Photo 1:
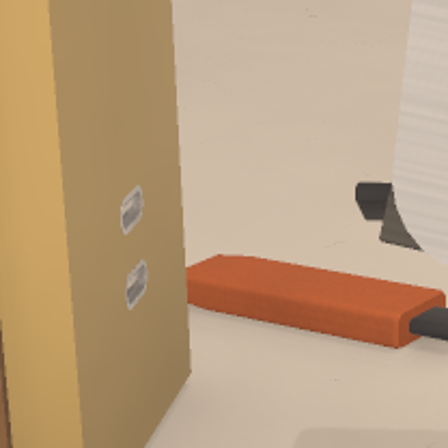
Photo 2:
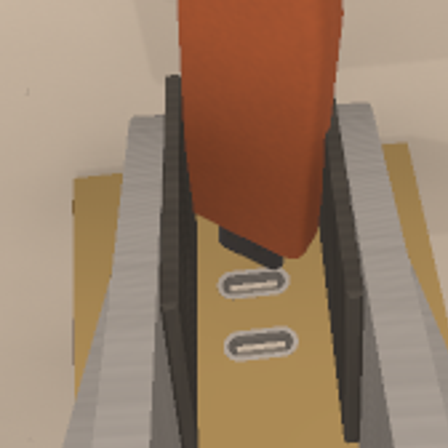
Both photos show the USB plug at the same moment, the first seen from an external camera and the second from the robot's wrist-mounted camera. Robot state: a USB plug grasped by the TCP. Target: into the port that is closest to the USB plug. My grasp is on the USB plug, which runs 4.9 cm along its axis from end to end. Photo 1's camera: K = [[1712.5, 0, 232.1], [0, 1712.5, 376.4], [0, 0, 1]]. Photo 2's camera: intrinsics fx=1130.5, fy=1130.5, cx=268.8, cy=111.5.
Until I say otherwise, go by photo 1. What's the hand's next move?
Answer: Tilt the USB plug's rear end 3.1 degrees away from the viewer, pivoting on its leading end. Roll it 34.8 degrees anticlockwise, as seen from its rear end. Shift the USB plug 1 mm toward the bottom of the picture. Then guide it straight in.
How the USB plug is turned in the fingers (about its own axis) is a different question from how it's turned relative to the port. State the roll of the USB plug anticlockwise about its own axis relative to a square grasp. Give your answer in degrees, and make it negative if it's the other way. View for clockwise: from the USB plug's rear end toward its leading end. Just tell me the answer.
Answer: -31.8
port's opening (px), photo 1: [131, 209]
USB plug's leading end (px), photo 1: [360, 201]
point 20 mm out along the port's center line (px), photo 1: [296, 212]
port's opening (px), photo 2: [260, 343]
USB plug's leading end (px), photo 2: [251, 250]
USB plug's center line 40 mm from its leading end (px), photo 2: [258, 18]
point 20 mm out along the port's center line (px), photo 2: [255, 272]
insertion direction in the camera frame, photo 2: [0.03, 0.60, 0.80]
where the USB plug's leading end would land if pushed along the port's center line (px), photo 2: [259, 352]
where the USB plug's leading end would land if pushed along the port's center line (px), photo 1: [131, 198]
